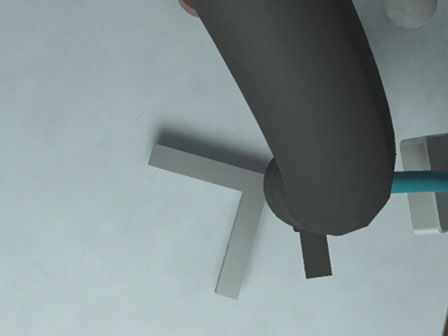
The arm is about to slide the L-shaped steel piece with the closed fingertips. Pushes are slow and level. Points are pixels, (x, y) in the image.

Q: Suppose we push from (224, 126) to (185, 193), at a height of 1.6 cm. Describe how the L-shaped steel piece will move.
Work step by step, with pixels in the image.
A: In the image, it goes mostly down.
The center of mass is at (223, 205).
The push's line passes left of the center of mass.
Pushing down, left of the center of mass, turns it counterclockwise.
Answer: It slides, and turns counterclockwise by about 30° (seen from above).
